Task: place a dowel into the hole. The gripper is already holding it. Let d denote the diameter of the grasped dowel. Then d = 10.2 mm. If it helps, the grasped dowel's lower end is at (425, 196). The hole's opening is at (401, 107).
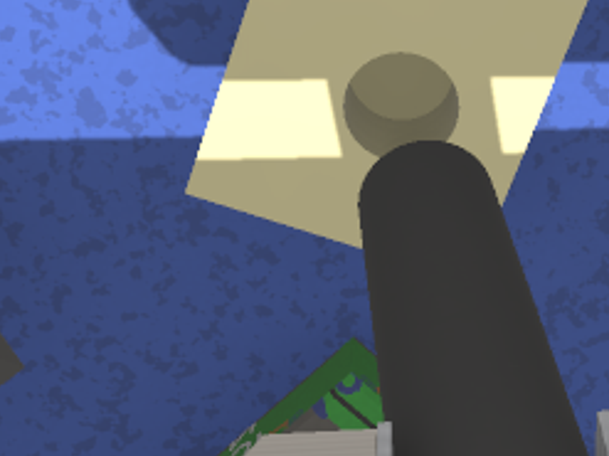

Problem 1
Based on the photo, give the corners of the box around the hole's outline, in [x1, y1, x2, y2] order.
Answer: [343, 52, 459, 161]

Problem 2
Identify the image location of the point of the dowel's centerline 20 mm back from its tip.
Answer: (457, 332)

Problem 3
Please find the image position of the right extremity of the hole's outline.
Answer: (459, 106)

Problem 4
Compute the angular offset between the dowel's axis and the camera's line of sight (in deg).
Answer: 25.4

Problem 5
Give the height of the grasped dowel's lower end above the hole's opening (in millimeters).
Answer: 23.0

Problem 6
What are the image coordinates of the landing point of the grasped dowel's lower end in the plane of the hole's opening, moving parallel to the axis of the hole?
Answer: (420, 102)

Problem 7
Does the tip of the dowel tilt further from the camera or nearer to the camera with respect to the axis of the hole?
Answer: nearer

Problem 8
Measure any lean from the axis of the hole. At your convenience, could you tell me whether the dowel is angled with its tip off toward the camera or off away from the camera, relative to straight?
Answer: Toward

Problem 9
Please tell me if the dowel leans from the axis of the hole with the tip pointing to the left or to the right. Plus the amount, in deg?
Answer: 4.4° left

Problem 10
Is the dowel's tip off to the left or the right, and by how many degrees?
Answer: The left, 4.4°
